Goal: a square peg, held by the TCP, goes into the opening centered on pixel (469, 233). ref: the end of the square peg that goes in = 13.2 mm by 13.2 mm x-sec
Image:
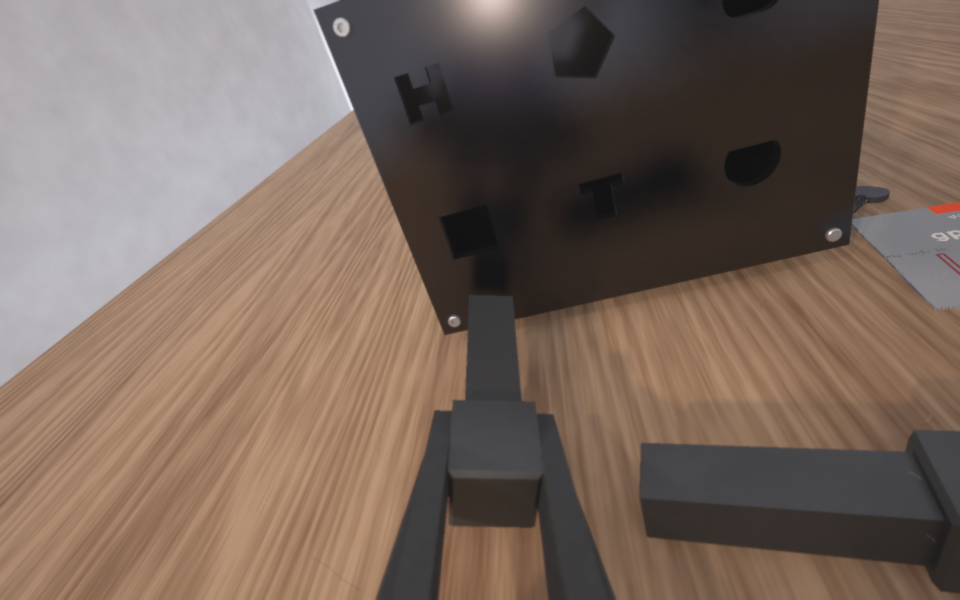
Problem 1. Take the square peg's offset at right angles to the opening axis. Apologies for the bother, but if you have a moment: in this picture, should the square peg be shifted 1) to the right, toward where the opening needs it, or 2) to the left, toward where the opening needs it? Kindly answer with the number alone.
2

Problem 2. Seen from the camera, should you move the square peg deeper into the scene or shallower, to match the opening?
Shallower

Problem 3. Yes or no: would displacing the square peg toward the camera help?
Yes

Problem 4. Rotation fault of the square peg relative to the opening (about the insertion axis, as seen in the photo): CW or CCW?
CW

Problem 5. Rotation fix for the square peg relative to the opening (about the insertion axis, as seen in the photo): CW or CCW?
CCW

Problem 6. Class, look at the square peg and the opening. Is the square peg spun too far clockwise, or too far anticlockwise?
clockwise

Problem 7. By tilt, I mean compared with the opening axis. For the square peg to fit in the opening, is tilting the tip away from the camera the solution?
Yes
